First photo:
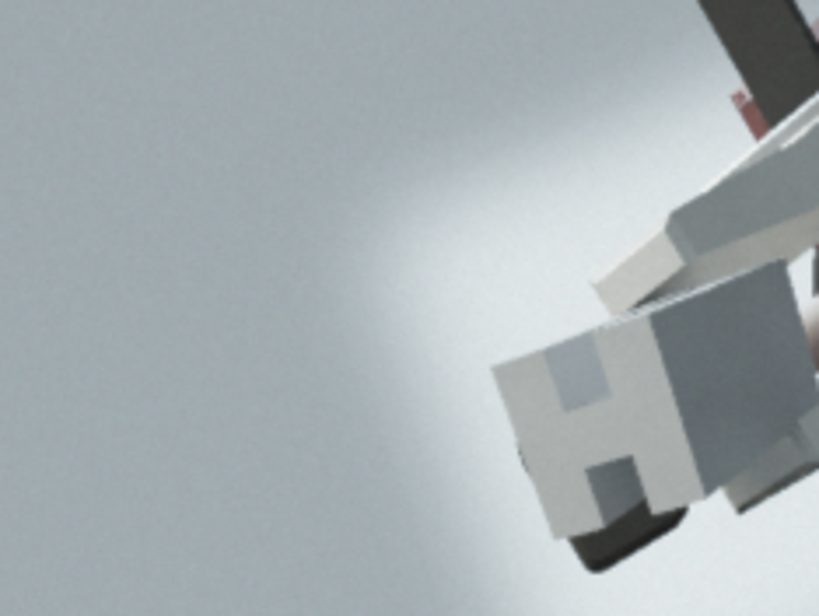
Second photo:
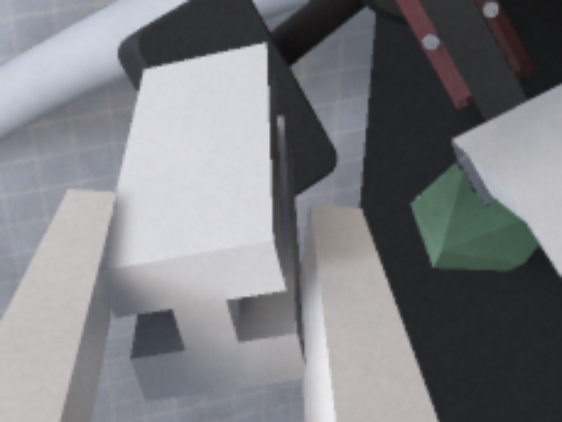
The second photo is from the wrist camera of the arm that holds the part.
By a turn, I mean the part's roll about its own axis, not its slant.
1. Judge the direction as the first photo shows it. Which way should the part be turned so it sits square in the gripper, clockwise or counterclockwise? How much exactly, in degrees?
Counterclockwise, 17°
